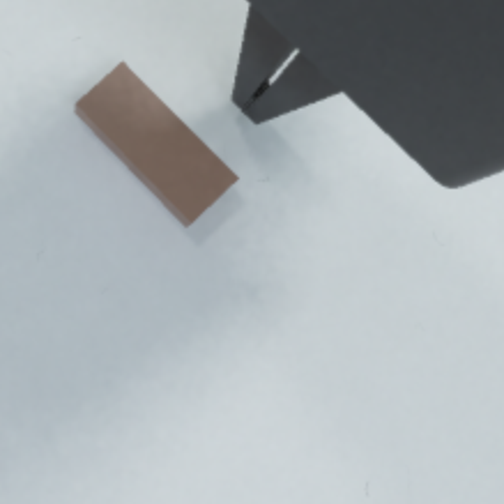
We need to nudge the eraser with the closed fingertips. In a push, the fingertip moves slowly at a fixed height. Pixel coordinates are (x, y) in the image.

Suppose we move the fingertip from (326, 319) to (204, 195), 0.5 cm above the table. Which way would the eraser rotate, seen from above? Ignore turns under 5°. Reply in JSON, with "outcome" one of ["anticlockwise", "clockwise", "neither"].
{"outcome": "neither"}
